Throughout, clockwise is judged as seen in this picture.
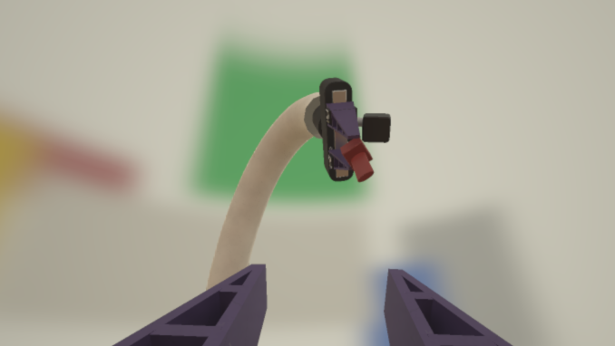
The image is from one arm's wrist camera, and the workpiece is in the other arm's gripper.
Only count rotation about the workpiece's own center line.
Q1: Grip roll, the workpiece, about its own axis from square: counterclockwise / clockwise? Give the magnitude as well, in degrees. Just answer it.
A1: Counterclockwise, 31°
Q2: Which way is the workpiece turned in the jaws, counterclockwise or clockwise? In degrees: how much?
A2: Counterclockwise, 31°
